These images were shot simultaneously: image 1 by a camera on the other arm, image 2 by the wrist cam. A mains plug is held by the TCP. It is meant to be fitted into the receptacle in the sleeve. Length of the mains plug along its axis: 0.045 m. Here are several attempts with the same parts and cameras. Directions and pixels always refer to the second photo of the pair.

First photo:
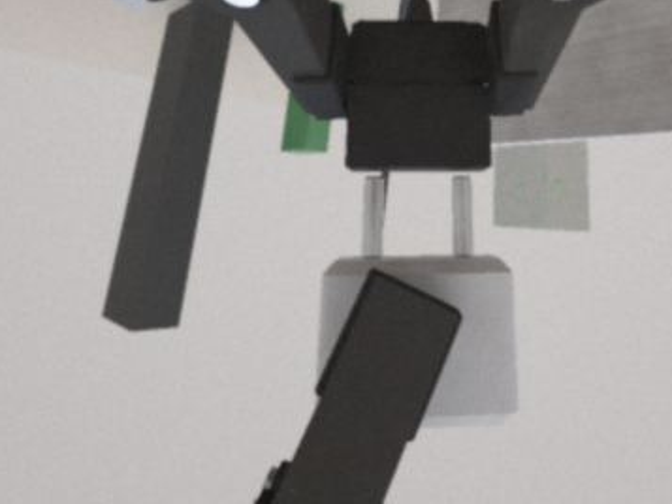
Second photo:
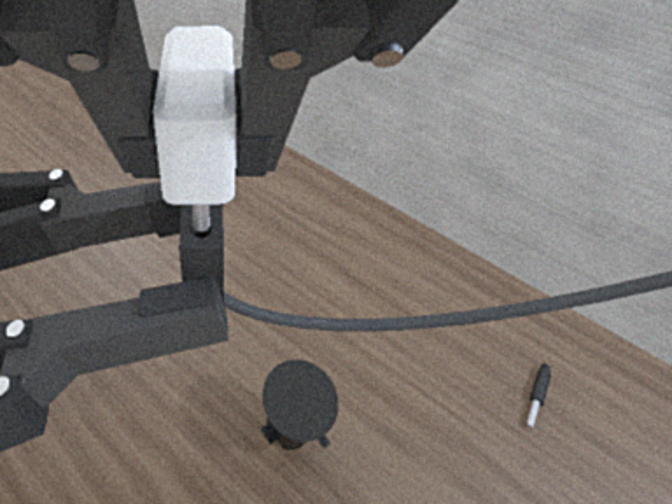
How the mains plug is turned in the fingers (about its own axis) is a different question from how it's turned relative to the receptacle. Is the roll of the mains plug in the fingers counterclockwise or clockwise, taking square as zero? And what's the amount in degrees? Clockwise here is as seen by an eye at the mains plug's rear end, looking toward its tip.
0°

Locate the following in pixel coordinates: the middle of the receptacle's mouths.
(202, 203)

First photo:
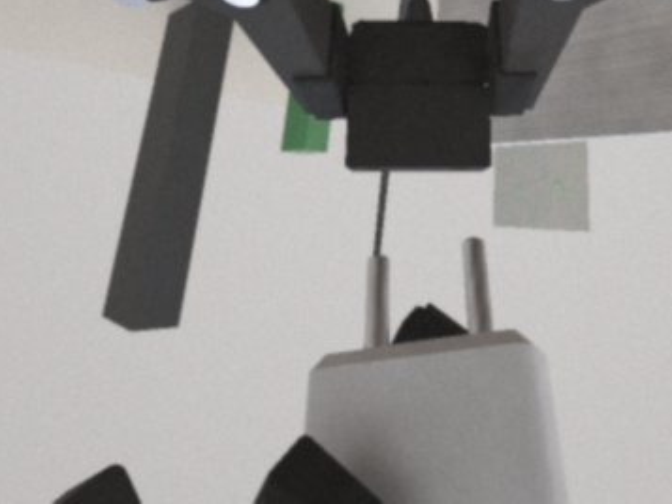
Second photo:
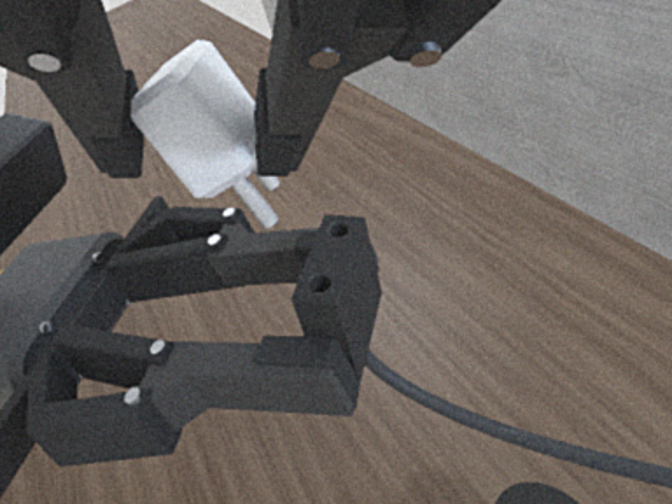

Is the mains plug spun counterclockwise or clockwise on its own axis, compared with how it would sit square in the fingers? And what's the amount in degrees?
Clockwise, 10°

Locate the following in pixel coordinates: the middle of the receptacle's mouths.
(329, 254)

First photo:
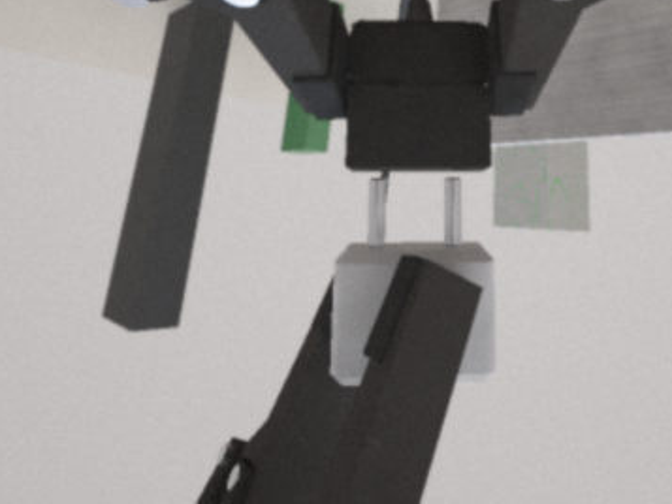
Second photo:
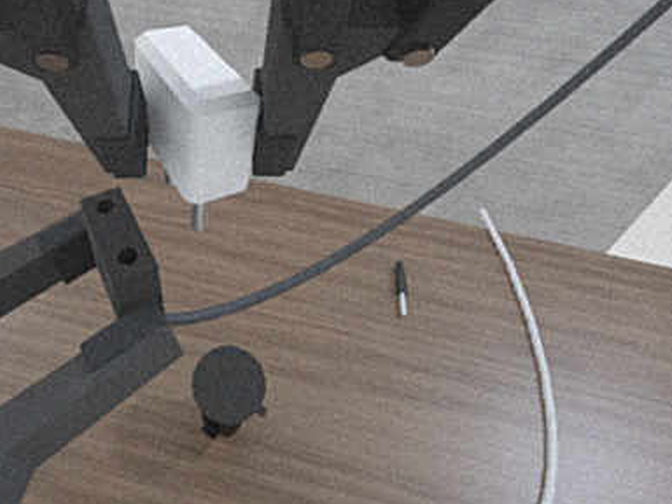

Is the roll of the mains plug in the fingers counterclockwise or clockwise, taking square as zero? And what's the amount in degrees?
Counterclockwise, 27°

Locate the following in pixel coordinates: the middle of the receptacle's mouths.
(115, 229)
